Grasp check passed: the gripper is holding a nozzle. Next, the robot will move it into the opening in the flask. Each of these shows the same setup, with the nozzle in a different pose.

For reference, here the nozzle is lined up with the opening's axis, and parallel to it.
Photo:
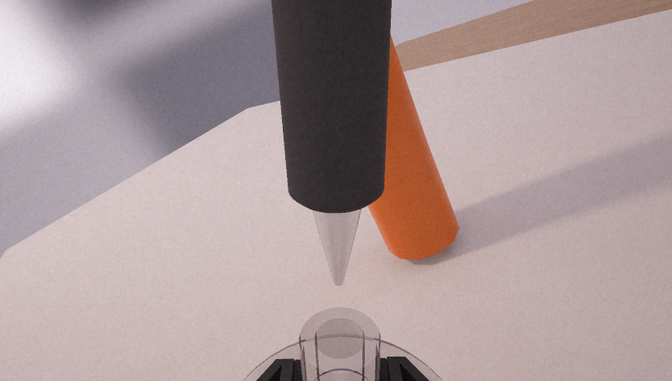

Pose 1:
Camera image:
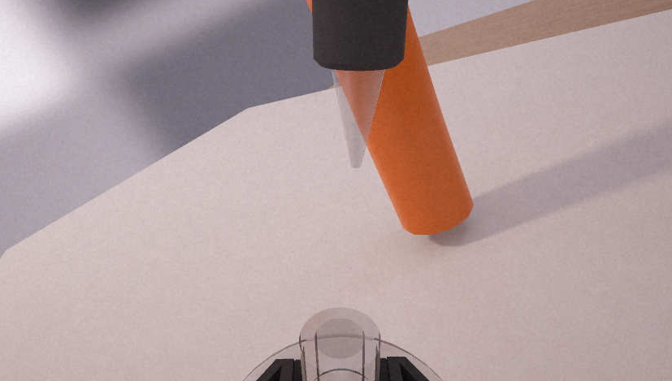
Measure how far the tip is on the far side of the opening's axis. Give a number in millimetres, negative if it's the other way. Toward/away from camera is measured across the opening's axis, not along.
11.8
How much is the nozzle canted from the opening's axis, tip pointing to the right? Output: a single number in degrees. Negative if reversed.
-1

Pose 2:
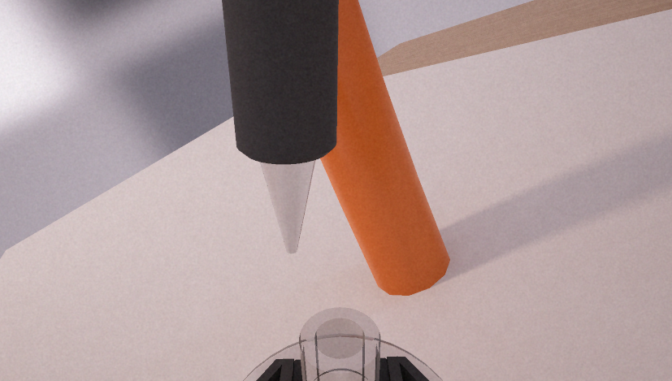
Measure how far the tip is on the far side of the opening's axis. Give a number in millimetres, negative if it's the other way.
0.7
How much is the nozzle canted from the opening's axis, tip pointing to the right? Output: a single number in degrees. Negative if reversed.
-2

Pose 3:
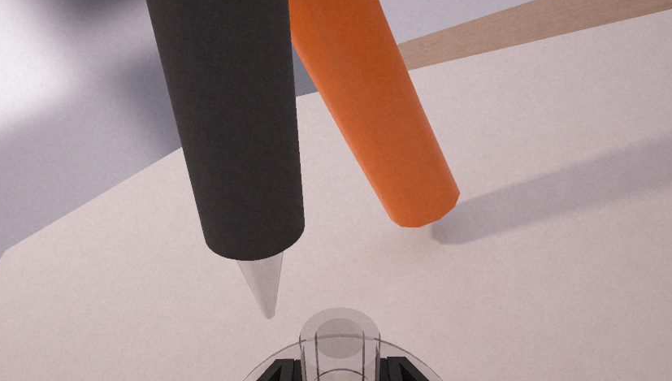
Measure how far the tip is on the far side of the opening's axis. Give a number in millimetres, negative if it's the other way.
-1.8

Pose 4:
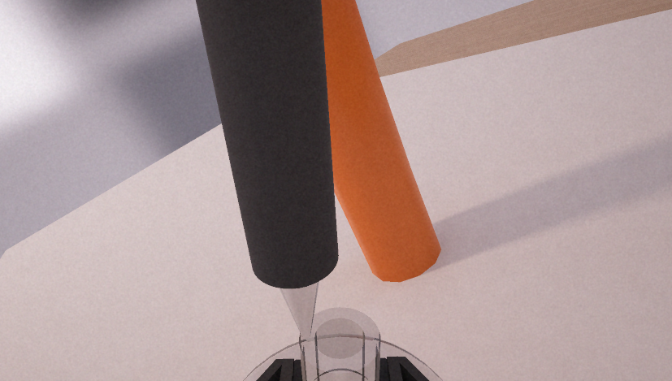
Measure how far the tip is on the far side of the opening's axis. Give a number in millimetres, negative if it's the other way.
1.0
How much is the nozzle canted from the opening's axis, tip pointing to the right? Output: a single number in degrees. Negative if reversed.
2

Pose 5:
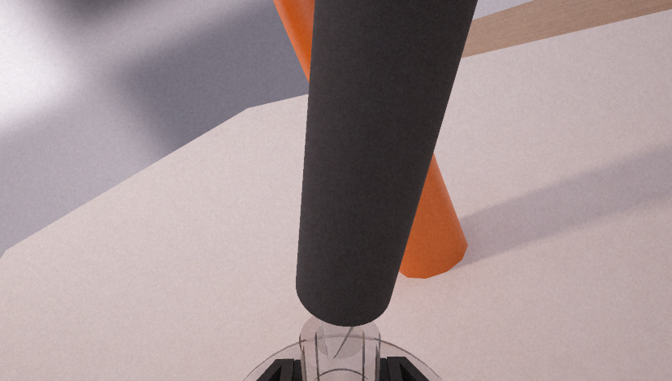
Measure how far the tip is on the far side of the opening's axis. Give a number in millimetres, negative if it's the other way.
-4.2
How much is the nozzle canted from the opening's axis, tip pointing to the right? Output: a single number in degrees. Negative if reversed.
-7

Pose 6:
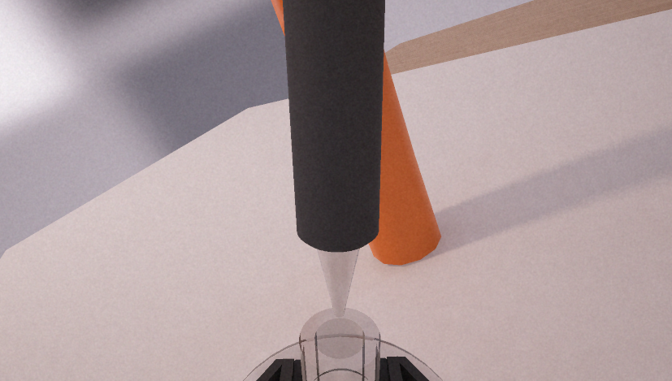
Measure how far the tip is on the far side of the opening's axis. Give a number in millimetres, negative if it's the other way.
3.4
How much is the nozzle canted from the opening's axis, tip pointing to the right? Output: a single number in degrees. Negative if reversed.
0

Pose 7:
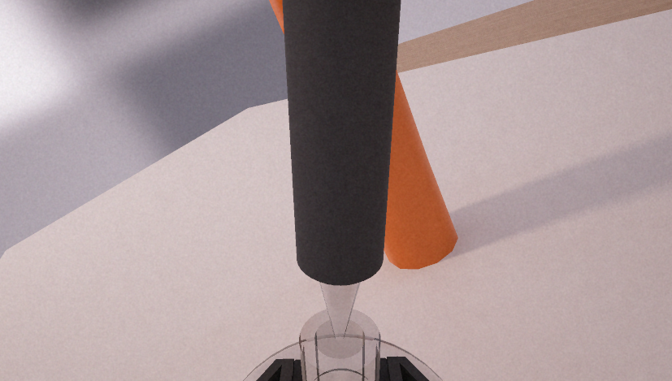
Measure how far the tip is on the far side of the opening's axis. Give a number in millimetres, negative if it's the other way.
0.0
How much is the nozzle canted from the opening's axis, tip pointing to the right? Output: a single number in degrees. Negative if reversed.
-1
